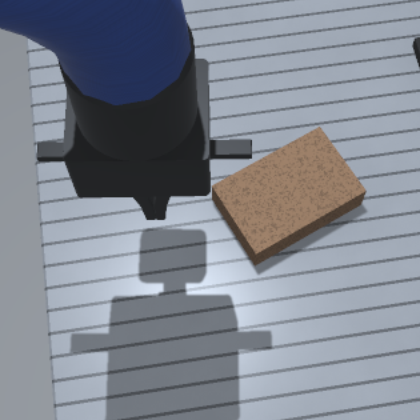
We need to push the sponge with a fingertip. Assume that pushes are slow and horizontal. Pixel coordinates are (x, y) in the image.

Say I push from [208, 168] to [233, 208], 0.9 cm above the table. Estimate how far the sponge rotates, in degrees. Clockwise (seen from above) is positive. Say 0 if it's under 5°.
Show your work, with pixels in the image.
In the image, it goes mostly down.
The center of mass is at [287, 195].
The push's line passes left of the center of mass.
Pushing down, left of the center of mass, turns it counterclockwise.
Answer: -19
